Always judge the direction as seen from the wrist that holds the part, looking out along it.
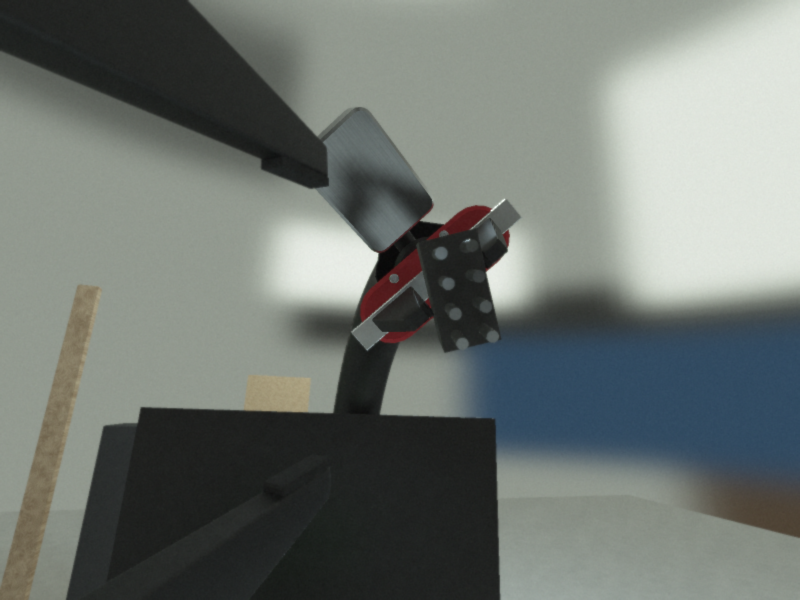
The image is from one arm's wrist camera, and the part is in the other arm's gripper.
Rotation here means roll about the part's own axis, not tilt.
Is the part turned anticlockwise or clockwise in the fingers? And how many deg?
anticlockwise, 27°
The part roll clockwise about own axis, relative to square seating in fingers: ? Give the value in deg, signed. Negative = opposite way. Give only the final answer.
-27
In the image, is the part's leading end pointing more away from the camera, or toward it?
toward
